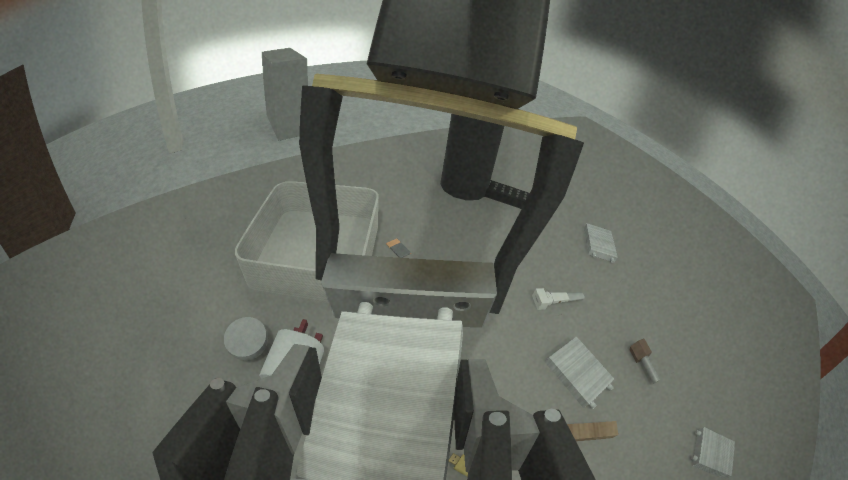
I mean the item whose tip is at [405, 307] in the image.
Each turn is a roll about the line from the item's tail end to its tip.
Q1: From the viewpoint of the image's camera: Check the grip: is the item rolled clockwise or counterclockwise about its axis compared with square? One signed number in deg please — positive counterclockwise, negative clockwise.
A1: 9.6

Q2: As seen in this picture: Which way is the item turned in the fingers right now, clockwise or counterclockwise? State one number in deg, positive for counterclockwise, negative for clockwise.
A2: 9.6

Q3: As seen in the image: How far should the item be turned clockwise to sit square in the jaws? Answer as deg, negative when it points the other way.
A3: 9.6

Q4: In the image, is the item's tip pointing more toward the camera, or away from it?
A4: away

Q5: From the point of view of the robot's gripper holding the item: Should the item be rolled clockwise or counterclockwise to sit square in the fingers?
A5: clockwise
